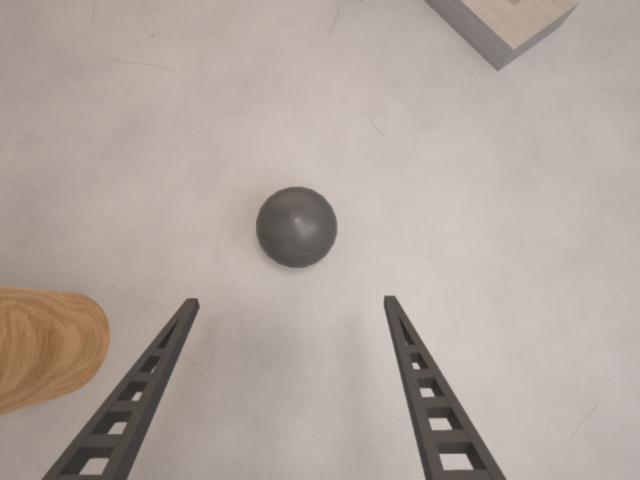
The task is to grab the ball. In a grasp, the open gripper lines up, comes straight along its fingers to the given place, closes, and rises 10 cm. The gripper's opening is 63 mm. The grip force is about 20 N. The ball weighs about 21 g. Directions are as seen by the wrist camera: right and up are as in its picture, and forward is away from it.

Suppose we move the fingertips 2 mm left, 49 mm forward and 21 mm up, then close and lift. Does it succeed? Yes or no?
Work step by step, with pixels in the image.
Open fingertips: [230, 240] and [359, 239]
Their height above the table: 21 mm
Way in: clear.
The fingers overlap it by 14 mm from their tips.
Width at the pads: 37 mm
Once gripped, the pads press on it about 20° from head-on.
Weight: about 21 g
Center of mass: [296, 227]
The pads can hold that.
Answer: Yes

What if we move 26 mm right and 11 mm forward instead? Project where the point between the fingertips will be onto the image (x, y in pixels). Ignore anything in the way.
[362, 295]

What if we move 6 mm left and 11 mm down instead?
[272, 332]
